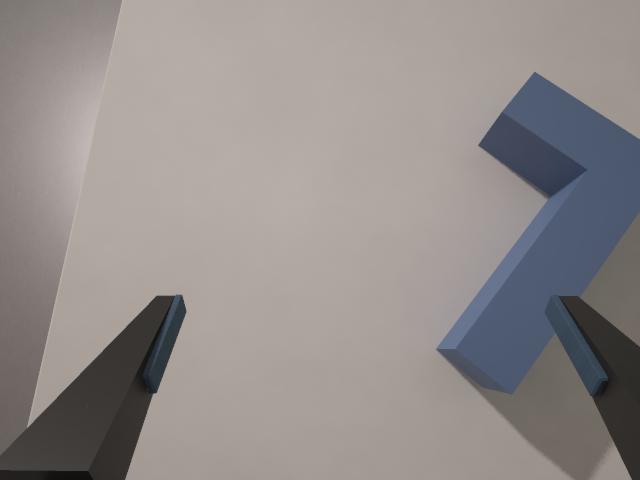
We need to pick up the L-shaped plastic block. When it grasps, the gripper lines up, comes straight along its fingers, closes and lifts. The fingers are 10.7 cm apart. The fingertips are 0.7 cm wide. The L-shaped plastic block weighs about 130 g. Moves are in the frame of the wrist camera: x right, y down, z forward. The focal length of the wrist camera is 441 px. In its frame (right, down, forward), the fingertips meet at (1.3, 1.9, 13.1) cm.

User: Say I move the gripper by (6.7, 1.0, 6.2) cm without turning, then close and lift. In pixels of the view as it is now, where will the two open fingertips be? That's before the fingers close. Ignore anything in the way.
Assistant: (380, 304) and (627, 305)

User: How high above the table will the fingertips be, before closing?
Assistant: 1.5 cm

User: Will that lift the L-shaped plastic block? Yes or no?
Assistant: Yes
